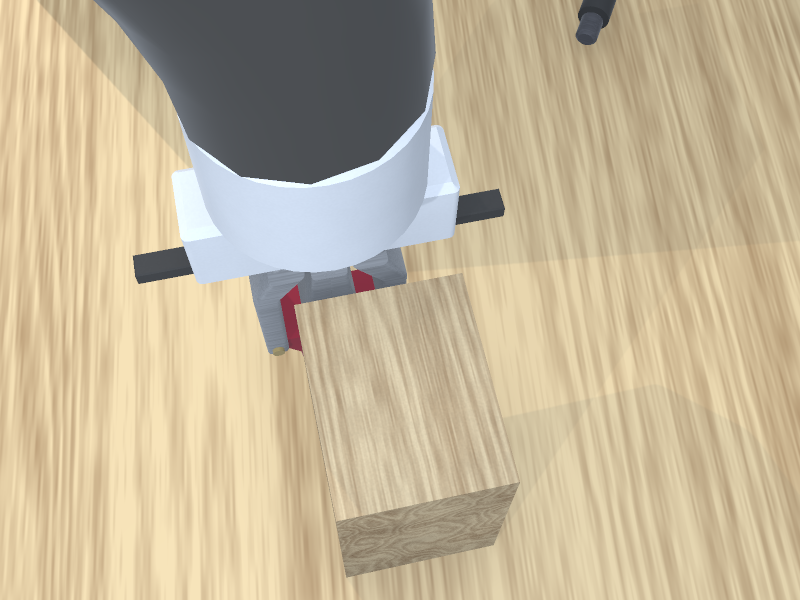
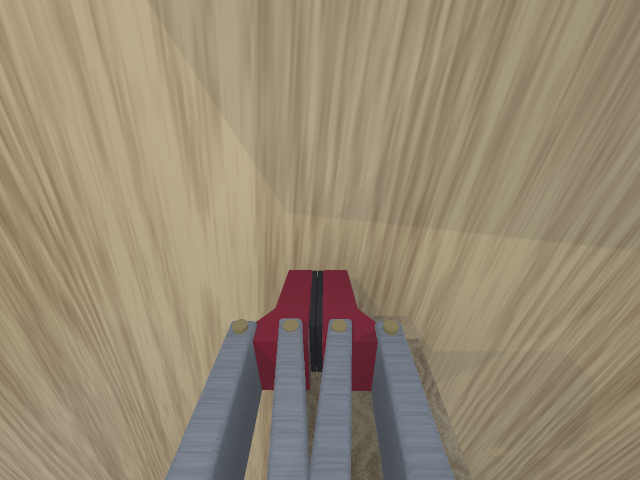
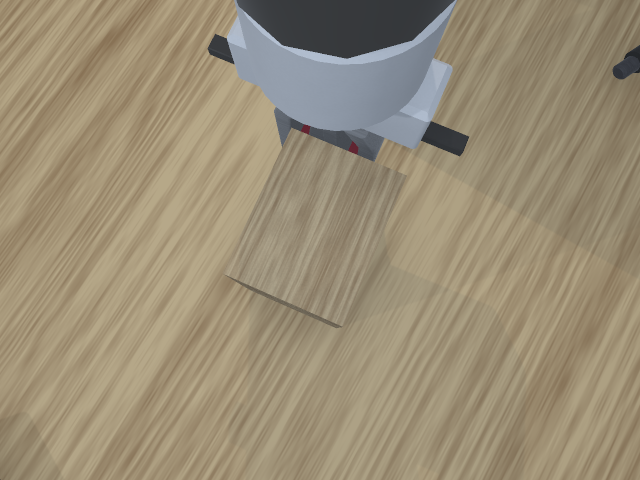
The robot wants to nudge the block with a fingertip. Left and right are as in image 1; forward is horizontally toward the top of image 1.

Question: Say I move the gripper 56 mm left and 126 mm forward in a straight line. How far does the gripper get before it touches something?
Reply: All the way
